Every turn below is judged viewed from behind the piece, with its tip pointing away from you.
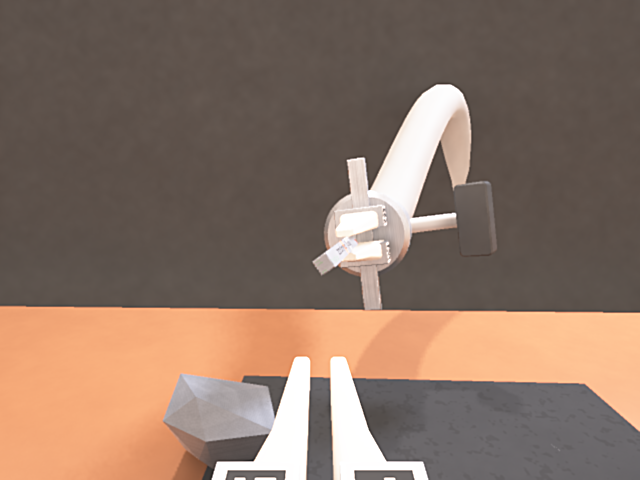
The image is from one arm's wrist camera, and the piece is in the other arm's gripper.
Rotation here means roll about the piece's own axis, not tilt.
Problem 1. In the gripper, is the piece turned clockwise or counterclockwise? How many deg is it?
clockwise, 28.8 deg
